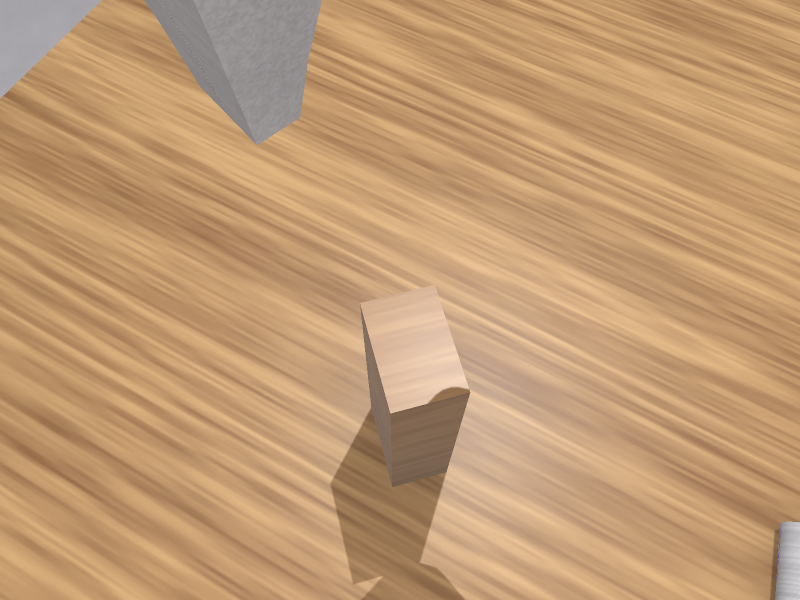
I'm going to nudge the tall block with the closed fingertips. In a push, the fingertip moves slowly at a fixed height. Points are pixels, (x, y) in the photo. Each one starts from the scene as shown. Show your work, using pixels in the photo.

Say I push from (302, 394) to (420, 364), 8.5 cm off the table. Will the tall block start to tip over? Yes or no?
Center of mass: (410, 401)
The push is 8.5 cm up, and the edge of the base is 1.1 cm past the center of mass.
Tipping takes table friction over about 0.1, and most tables have more.
Answer: Yes

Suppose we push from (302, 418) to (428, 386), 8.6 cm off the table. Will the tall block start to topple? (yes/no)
Center of mass: (410, 401)
The push is 8.6 cm up, and the edge of the base is 1.2 cm past the center of mass.
Tipping takes table friction over about 0.1, and most tables have more.
Answer: yes
